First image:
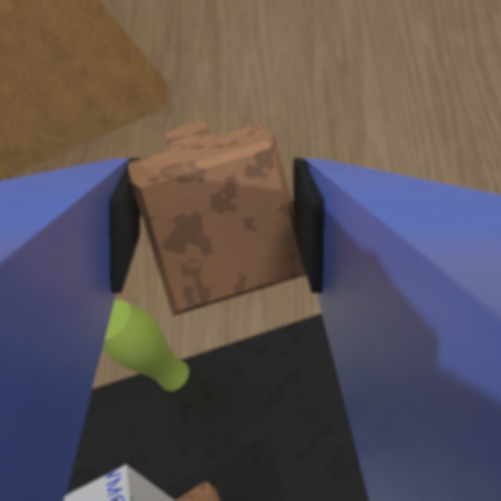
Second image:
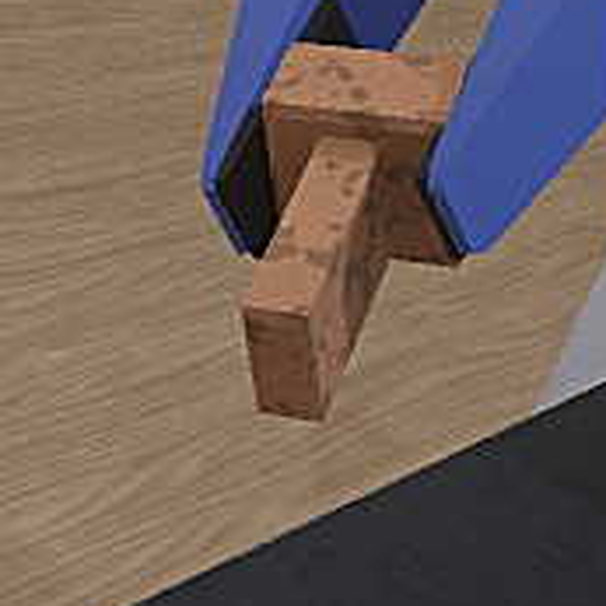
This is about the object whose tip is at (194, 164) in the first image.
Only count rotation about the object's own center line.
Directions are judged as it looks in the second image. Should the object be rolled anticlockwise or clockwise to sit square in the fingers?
anticlockwise
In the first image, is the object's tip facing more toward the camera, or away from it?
away
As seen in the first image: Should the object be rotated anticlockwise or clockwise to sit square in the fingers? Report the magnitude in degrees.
15° clockwise
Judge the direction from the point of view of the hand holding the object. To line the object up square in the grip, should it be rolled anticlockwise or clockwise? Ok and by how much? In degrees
15° clockwise
